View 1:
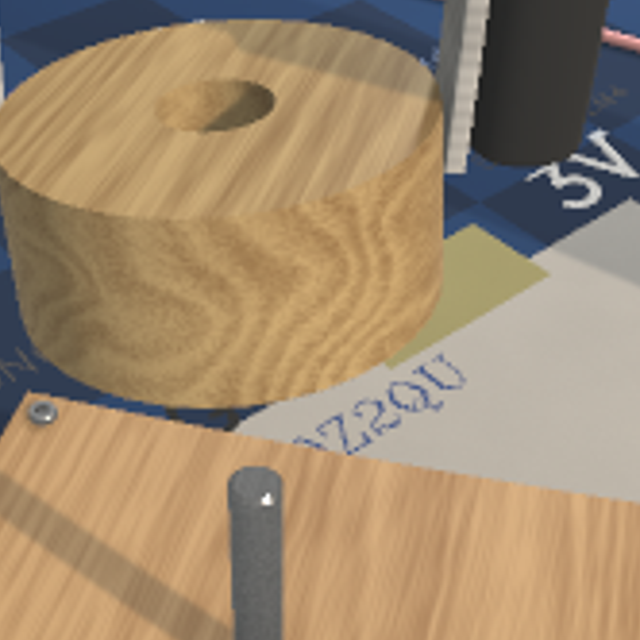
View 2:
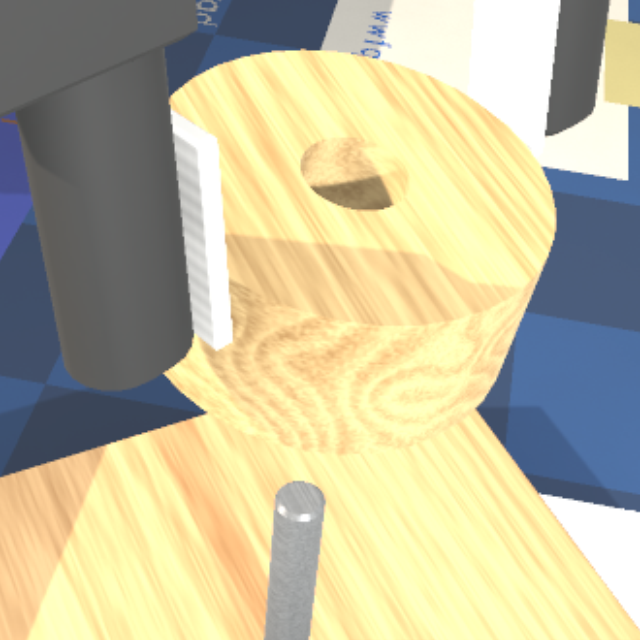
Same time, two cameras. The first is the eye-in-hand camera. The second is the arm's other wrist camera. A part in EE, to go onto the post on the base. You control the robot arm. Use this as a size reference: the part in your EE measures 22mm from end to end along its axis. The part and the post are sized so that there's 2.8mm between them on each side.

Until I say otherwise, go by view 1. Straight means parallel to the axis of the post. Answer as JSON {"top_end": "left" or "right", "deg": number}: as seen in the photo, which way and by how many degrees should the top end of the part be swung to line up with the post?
{"top_end": "right", "deg": 3}

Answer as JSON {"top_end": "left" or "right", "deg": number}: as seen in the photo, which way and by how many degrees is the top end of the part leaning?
{"top_end": "left", "deg": 3}

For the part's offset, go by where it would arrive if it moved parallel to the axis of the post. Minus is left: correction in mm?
2 mm

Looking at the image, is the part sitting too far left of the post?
Yes

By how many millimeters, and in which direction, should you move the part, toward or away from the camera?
2 mm away from the camera

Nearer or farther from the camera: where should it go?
farther

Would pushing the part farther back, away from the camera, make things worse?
No

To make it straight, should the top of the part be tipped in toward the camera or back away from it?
It should be tipped 6 degrees in toward the camera.

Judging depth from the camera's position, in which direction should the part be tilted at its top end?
Toward the camera's position
